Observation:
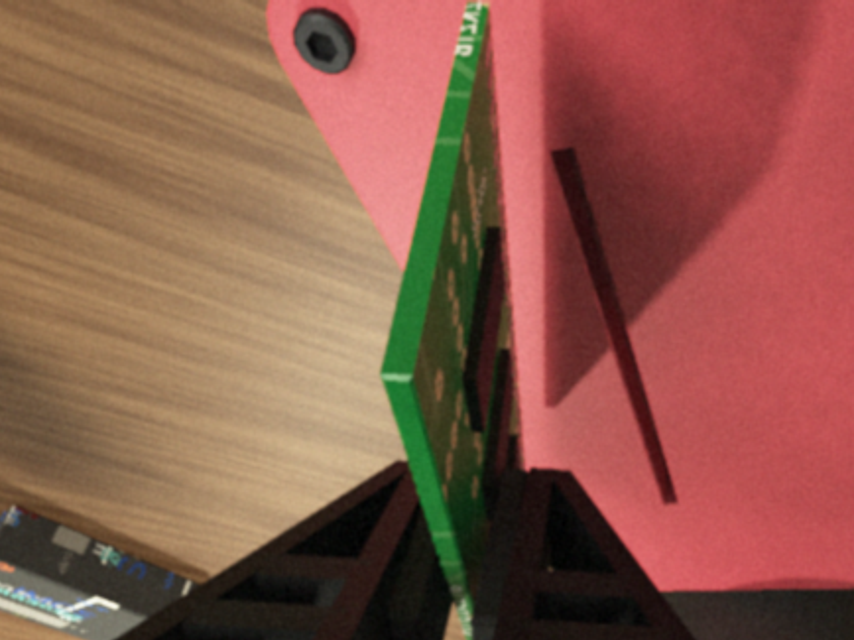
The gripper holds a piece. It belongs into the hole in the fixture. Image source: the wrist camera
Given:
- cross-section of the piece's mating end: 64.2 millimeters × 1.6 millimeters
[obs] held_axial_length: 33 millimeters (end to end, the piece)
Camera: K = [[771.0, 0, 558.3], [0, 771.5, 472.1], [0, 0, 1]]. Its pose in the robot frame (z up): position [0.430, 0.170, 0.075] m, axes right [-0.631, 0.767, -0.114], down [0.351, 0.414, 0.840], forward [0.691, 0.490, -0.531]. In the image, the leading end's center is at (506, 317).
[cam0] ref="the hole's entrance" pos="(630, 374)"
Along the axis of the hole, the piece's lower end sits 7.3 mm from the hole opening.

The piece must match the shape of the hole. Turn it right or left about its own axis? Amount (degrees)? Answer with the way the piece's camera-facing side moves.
16° left
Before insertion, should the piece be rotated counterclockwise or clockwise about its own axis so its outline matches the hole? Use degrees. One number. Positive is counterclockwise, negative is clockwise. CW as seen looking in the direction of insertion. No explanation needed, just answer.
16
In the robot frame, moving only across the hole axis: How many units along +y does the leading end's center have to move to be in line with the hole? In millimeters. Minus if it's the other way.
21.0
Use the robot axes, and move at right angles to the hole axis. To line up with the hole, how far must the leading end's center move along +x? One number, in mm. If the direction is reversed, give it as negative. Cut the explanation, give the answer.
3.6
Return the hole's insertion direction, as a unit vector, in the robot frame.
[0.00, 0.00, -1.00]
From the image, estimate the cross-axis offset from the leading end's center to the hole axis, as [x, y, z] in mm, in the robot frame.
[3.6, 21.0, 0.0]
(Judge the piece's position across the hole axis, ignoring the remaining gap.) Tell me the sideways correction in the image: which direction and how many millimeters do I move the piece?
Right, 15.0 mm
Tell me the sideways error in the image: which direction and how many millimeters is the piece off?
Left, 15.0 mm
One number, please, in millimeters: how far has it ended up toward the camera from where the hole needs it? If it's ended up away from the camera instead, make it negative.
+15.1 mm
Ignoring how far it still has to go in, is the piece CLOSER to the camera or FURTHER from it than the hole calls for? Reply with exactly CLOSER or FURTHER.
CLOSER
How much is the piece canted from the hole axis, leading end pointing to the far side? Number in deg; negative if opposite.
-1
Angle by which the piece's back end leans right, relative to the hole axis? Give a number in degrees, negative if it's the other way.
3
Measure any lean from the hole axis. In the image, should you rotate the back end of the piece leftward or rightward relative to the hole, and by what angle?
Leftward, 3°
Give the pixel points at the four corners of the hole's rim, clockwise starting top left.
(550, 158), (574, 154), (678, 502), (664, 503)
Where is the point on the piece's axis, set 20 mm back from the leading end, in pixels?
(484, 481)
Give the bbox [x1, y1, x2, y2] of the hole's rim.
[550, 154, 678, 503]
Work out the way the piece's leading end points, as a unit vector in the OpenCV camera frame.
[0.07, -0.86, 0.51]
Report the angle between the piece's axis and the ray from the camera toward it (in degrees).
48
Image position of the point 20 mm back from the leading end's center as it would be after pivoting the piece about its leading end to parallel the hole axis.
(473, 478)
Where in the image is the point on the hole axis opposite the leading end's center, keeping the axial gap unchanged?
(627, 420)
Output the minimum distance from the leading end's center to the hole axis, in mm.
21.3
